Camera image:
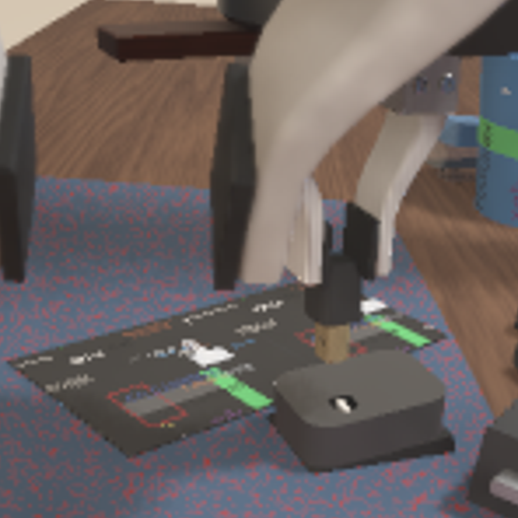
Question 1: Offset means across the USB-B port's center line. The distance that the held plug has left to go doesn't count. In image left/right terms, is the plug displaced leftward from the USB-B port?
Yes

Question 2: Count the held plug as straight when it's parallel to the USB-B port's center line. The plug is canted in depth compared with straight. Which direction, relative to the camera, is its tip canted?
Toward the camera
